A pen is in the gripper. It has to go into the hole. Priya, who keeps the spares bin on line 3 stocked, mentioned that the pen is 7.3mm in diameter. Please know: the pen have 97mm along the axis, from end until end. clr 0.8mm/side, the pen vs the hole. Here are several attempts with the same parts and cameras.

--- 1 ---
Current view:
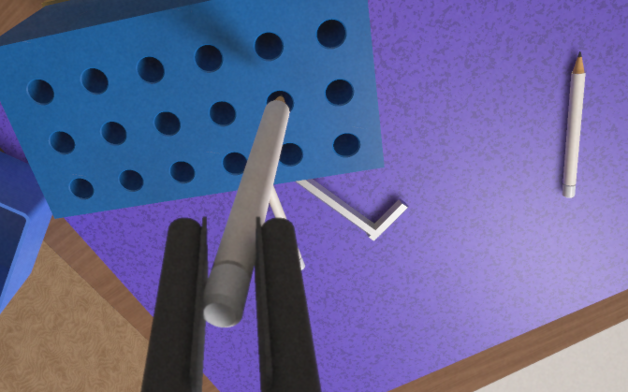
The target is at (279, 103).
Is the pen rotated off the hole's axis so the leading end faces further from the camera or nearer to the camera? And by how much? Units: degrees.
further, 0.8 degrees
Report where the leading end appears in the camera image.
(281, 95)
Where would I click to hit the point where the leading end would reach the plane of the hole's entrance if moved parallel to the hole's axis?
(281, 84)
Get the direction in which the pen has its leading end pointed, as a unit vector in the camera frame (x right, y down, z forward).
[0.18, -0.49, 0.85]

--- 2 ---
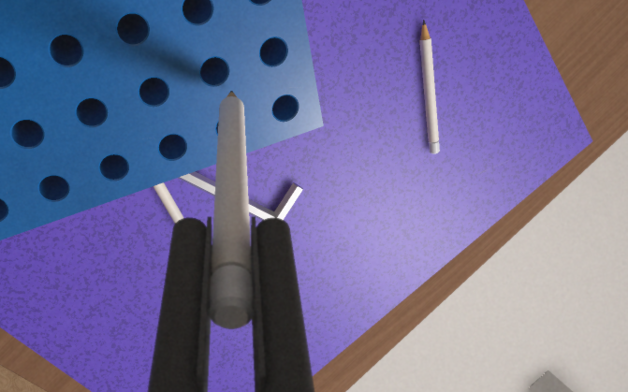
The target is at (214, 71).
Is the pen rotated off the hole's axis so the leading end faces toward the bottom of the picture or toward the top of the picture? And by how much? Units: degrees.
up, 3.4 degrees
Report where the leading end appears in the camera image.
(231, 91)
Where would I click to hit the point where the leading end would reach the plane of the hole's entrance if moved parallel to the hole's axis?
(229, 89)
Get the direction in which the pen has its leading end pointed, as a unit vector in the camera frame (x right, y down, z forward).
[0.00, -0.51, 0.86]

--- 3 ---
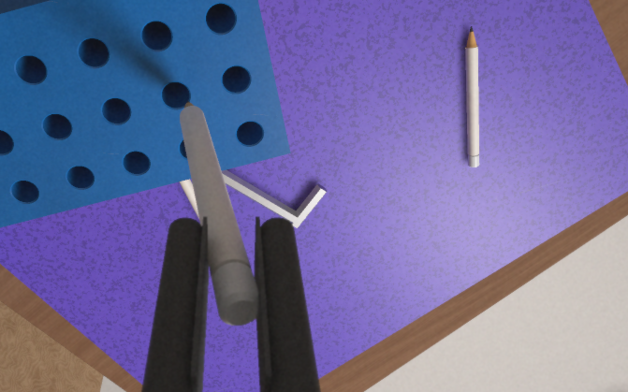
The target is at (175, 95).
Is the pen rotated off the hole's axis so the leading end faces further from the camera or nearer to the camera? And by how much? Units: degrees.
further, 2.3 degrees
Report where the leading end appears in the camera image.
(188, 102)
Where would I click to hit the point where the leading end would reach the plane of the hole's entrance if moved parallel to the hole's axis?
(187, 99)
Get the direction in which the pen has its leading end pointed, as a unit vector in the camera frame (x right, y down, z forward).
[-0.16, -0.47, 0.87]

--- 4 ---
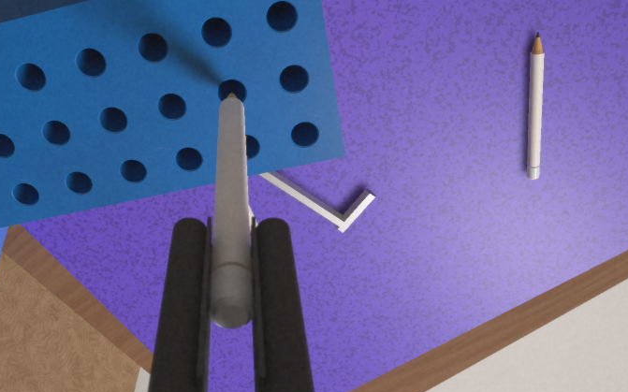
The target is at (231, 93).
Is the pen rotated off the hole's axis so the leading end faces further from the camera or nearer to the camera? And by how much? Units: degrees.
further, 0.3 degrees
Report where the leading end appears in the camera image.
(231, 92)
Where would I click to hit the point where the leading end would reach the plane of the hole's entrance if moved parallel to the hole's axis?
(231, 92)
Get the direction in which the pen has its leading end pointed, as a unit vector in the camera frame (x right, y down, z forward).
[0.00, -0.51, 0.86]

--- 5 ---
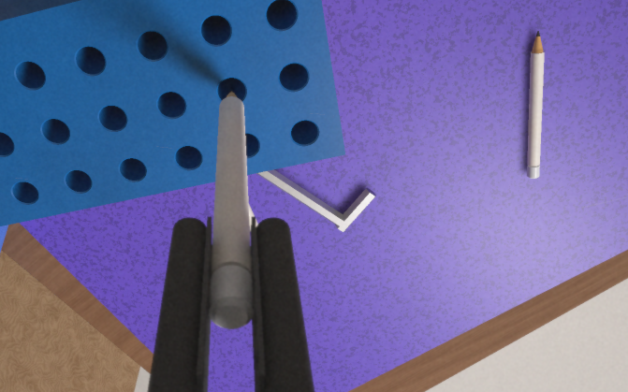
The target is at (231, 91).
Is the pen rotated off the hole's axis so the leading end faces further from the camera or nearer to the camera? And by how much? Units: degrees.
0.0 degrees
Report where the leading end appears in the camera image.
(231, 91)
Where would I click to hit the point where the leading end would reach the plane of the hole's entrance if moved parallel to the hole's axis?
(231, 91)
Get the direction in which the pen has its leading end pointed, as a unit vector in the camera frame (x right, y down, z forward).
[0.00, -0.51, 0.86]

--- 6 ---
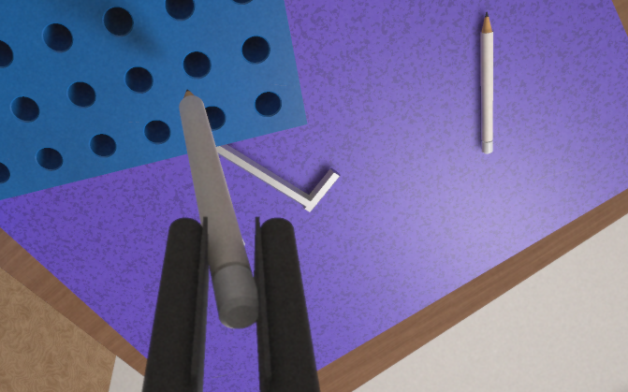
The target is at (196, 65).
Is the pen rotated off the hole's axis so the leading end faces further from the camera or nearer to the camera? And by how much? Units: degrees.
nearer, 0.2 degrees
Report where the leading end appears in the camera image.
(187, 90)
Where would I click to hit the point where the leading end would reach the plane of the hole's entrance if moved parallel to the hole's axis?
(187, 76)
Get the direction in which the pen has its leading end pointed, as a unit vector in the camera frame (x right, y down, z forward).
[-0.16, -0.51, 0.84]

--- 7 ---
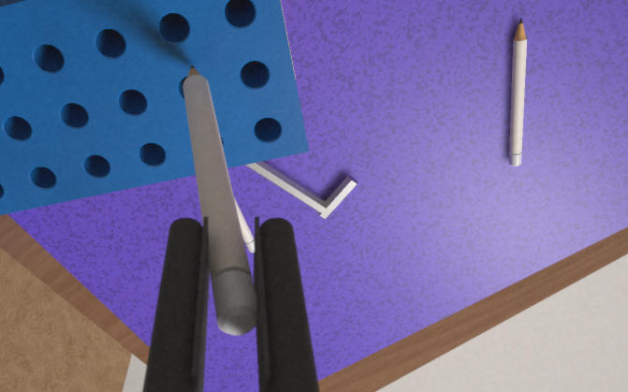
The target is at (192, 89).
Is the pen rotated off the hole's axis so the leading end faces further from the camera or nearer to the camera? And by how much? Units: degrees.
nearer, 2.5 degrees
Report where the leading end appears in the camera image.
(192, 66)
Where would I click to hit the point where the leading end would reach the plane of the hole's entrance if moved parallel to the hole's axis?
(192, 66)
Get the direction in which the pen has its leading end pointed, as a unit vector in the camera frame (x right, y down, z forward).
[-0.14, -0.60, 0.79]

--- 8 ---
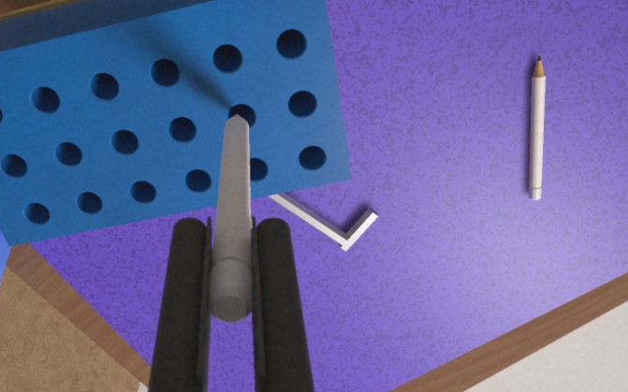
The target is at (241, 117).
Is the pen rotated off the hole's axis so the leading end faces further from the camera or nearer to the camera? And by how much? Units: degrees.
further, 4.1 degrees
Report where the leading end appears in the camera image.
(237, 114)
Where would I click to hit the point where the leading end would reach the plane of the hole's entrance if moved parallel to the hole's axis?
(237, 114)
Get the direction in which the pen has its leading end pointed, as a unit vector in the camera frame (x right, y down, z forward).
[0.02, -0.43, 0.90]
